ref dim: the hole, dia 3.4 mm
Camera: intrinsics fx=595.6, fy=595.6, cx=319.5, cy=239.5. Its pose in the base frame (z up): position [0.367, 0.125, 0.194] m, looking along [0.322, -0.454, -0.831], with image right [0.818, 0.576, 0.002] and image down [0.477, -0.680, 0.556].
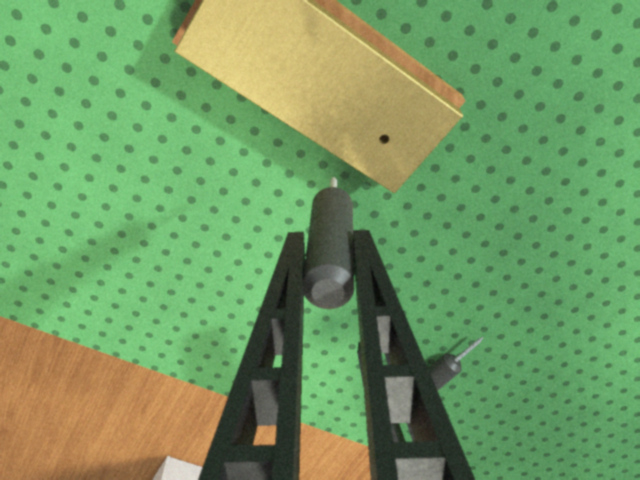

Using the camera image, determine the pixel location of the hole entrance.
(384, 139)
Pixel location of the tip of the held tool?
(333, 177)
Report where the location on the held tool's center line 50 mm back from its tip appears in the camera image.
(329, 268)
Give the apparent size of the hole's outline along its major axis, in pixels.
11 px
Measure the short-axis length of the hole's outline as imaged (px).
10 px
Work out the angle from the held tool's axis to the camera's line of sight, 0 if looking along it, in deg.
21.9°
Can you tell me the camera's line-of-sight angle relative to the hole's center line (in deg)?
24.9°
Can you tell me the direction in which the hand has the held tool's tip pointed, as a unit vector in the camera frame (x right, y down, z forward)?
[0.04, -0.47, 0.88]
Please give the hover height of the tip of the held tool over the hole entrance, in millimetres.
28.0 mm
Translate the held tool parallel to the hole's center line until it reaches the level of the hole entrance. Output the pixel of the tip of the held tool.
(331, 136)
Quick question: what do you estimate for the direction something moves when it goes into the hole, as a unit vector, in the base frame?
[0.00, 0.00, -1.00]
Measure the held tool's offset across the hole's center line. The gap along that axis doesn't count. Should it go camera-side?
No.
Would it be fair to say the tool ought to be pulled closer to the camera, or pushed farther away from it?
pushed
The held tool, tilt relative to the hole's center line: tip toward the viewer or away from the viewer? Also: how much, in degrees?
away, 6.2°
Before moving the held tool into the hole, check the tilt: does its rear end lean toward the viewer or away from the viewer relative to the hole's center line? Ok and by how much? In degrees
toward, 6.2°
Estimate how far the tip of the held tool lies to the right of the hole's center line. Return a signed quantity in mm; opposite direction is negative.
-16.3
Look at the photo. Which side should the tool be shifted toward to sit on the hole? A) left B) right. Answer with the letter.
B
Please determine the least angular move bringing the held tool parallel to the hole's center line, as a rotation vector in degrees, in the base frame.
[3, 5, 0]
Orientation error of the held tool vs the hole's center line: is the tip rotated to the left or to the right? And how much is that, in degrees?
right, 1.4°
